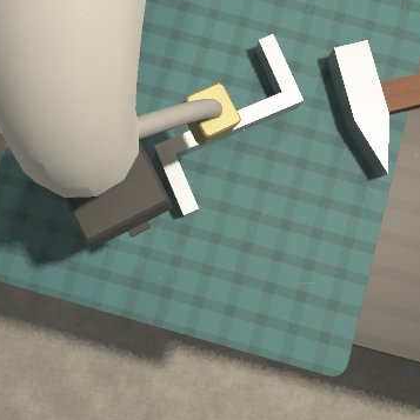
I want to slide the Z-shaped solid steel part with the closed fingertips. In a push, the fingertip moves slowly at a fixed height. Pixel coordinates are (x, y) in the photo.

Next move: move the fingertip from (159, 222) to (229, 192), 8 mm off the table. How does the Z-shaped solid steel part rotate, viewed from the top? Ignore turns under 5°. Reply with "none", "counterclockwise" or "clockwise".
counterclockwise
